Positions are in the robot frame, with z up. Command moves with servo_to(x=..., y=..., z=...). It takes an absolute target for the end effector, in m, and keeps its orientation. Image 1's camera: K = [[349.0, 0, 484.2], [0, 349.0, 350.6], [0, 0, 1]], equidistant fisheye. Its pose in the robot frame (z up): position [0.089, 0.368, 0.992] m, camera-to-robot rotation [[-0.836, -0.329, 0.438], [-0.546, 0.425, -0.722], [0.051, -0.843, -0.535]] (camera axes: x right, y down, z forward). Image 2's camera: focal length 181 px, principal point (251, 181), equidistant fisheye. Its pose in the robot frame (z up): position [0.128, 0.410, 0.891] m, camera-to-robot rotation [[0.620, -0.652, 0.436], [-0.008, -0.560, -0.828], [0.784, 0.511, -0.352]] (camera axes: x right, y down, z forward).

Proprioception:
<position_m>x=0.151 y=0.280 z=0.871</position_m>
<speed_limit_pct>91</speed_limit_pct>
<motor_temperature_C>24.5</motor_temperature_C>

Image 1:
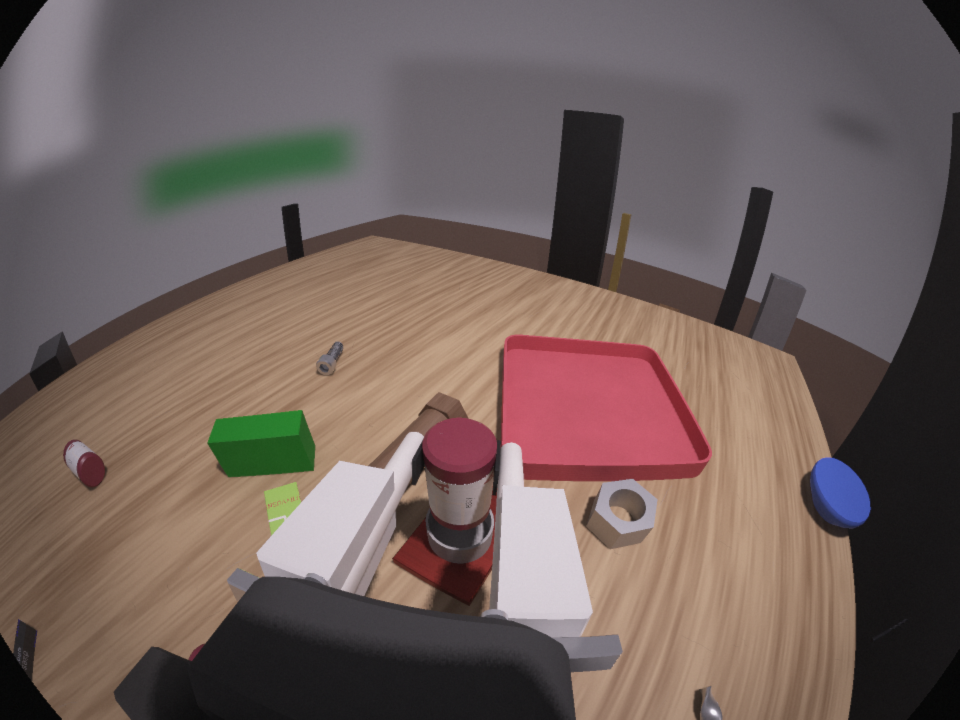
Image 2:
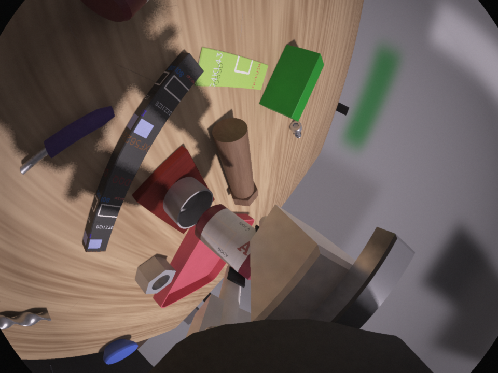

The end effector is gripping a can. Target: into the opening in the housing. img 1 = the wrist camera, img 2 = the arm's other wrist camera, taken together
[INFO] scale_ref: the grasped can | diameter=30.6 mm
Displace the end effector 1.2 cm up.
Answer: servo_to(x=0.151, y=0.280, z=0.883)
